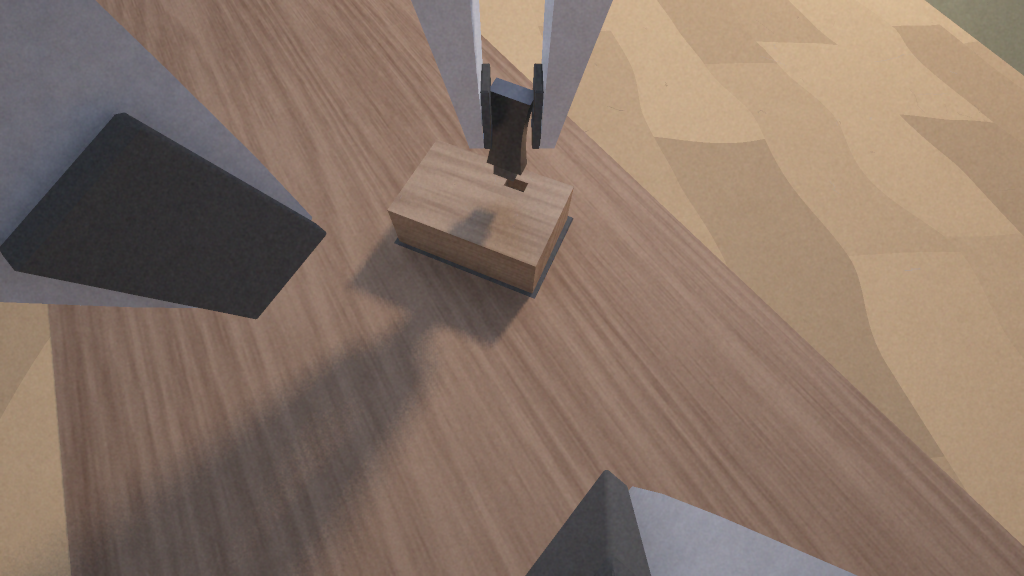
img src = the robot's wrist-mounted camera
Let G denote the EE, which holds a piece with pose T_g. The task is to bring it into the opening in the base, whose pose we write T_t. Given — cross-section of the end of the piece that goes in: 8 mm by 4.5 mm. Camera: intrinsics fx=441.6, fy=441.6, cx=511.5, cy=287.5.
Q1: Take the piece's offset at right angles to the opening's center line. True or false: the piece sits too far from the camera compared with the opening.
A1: False
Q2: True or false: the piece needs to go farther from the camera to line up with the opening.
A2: True
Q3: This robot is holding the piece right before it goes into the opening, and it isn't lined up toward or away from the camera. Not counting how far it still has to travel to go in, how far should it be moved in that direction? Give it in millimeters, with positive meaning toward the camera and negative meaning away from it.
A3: -2.8 mm
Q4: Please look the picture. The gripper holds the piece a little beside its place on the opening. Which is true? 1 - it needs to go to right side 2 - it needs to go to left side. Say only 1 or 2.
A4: 1
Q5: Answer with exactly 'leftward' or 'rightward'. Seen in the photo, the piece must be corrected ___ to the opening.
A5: rightward
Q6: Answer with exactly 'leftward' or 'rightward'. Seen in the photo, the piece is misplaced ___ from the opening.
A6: leftward
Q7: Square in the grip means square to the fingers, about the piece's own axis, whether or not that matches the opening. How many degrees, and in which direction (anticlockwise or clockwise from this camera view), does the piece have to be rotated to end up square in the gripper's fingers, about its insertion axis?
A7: 23°, anticlockwise
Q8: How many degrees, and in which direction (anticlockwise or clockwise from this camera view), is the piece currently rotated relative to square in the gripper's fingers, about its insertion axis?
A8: 23°, clockwise
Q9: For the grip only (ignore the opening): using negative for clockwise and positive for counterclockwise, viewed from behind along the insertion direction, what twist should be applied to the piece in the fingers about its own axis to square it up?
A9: 23°
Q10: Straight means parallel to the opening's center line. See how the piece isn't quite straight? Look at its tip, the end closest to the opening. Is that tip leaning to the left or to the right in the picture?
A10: Left
